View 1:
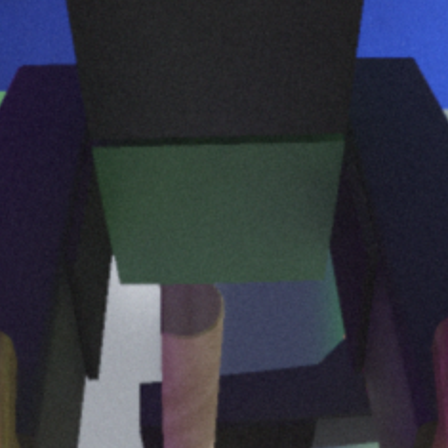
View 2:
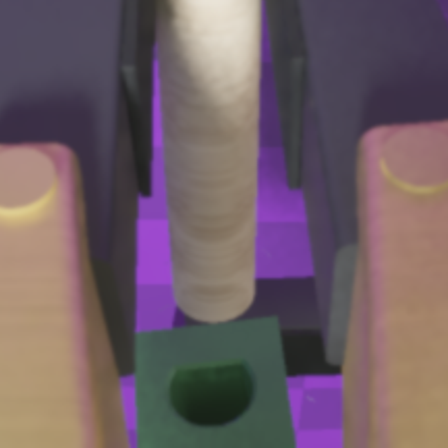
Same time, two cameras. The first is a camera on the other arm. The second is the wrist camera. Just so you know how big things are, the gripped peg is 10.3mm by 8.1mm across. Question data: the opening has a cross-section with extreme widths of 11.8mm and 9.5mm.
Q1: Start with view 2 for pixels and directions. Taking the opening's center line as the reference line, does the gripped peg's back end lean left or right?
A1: right
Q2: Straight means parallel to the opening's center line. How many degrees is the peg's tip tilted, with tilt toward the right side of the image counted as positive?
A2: -5.9°
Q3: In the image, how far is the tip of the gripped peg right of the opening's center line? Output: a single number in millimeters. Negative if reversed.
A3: +3
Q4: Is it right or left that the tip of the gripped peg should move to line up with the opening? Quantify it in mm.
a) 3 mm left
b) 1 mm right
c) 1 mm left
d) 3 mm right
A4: a
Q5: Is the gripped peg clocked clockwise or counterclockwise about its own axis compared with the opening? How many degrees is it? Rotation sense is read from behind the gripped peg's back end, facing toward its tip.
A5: clockwise, 2.0 degrees
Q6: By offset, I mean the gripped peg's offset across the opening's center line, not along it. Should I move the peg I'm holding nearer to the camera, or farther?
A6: I should move it nearer.
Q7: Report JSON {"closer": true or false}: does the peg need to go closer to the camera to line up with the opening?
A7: {"closer": true}
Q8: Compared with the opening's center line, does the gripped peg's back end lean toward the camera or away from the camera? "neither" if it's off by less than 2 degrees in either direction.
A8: away
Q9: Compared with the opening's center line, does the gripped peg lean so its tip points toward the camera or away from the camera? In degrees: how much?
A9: toward, 3.0 degrees
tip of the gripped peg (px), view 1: [183, 303]
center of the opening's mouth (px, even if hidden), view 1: [219, 202]
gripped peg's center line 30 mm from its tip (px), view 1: [182, 418]
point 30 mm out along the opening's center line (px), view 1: [223, 332]
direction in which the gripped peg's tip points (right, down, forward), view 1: [0.09, -0.73, -0.68]
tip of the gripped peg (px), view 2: [213, 291]
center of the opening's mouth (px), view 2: [210, 387]
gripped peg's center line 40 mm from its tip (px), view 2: [208, 43]
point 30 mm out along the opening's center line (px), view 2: [181, 269]
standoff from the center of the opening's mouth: 17 mm
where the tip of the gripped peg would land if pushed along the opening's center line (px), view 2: [226, 355]
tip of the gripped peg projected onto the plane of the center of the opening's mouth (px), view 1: [175, 222]
